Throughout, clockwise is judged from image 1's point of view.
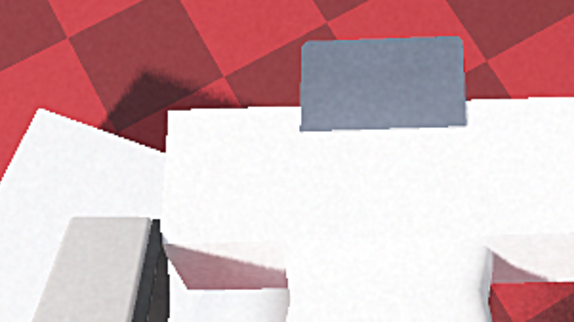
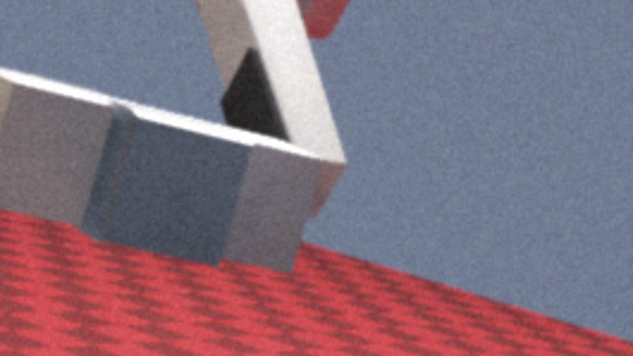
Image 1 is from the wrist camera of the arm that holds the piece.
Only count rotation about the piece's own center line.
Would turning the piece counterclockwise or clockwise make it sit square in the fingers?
Clockwise
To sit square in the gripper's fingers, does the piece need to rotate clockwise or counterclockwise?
Clockwise
